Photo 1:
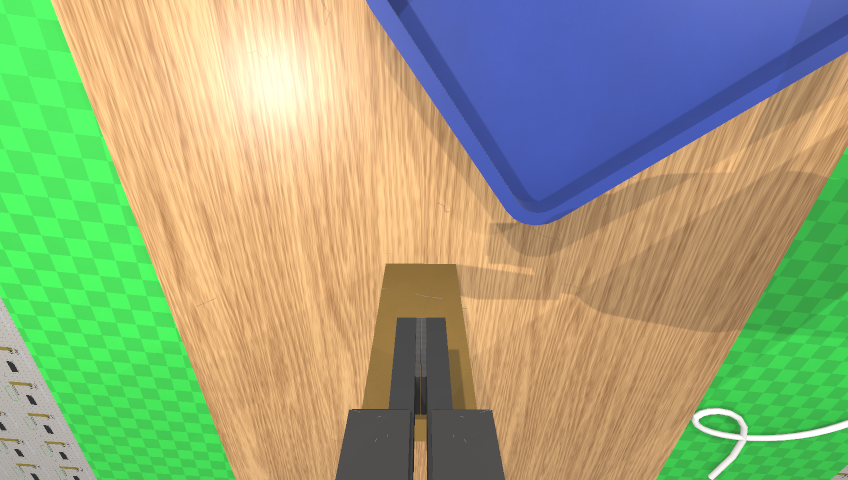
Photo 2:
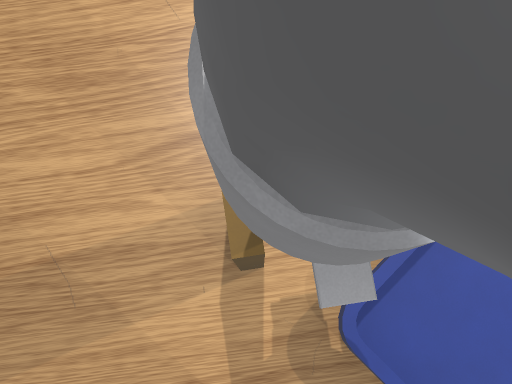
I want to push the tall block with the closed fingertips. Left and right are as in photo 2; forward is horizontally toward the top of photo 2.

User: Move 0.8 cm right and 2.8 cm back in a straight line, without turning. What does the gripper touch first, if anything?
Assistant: Nothing
